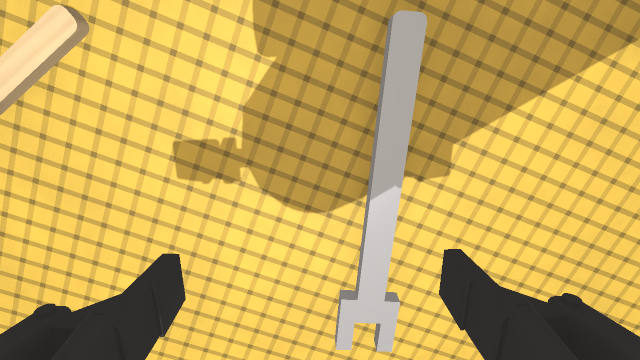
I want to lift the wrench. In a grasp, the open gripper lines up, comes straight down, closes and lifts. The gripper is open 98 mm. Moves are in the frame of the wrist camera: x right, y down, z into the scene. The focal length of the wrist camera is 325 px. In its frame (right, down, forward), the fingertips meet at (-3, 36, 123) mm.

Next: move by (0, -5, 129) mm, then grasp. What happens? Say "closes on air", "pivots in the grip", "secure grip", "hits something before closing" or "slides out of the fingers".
hits something before closing

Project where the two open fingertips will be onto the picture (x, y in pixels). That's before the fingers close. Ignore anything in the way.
(253, 220) and (379, 218)

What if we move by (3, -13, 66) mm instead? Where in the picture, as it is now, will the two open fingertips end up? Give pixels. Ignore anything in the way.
(236, 220) and (403, 217)

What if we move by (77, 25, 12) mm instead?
(381, 328) and (612, 323)

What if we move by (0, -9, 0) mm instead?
(182, 252) and (441, 248)

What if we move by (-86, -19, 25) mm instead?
(15, 219) and (233, 216)

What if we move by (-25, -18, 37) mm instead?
(164, 217) and (363, 214)

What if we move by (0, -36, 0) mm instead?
(182, 180) and (441, 177)
